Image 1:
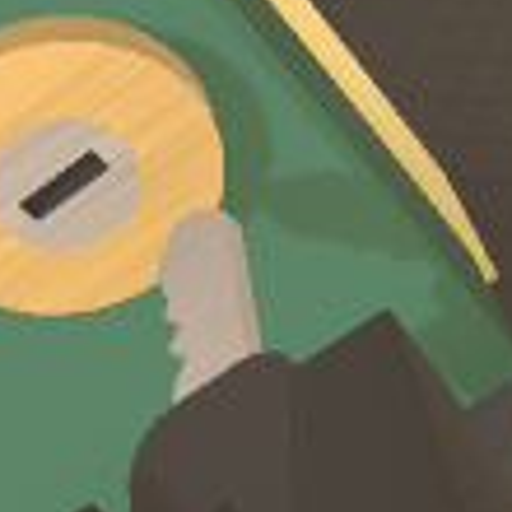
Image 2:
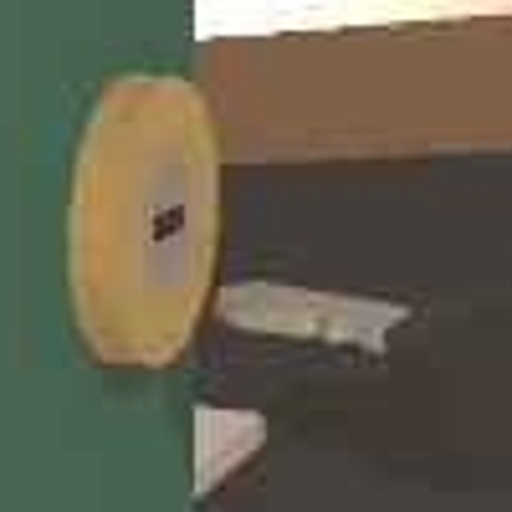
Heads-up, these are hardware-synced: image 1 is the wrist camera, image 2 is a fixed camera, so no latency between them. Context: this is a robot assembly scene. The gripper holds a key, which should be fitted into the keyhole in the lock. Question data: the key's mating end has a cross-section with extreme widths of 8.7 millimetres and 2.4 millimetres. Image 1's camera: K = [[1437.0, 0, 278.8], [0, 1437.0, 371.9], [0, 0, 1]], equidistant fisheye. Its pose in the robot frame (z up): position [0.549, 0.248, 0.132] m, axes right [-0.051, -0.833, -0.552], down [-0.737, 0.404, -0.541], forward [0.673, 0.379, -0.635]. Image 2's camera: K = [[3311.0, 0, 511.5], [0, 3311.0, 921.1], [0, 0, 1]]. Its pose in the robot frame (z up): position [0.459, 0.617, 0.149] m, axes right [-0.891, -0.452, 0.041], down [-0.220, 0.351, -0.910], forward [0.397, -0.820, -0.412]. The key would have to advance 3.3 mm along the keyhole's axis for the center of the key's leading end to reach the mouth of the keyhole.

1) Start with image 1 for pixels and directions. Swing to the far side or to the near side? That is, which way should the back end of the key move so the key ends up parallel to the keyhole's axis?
Near side

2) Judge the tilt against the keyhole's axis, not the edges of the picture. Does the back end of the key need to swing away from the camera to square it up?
No

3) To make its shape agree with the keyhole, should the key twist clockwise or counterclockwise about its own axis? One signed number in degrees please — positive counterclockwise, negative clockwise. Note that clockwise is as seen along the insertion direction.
-6

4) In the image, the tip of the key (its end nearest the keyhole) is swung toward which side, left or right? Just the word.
right

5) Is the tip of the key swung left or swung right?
It's swung right.

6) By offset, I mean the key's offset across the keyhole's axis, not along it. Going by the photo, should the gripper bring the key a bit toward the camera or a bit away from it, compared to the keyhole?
A bit toward the camera, 5.1 mm.

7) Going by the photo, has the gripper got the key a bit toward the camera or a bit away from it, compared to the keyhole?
A bit away from the camera, 5.1 mm.
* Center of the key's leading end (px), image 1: (193, 222)
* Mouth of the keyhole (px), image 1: (63, 185)
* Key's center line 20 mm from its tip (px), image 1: (214, 373)
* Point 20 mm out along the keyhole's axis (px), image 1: (84, 316)
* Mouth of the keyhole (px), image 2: (167, 223)
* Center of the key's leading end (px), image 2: (220, 300)
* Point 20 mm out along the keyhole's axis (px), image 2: (340, 242)
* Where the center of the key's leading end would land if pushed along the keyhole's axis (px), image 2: (193, 296)
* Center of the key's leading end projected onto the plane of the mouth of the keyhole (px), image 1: (188, 203)
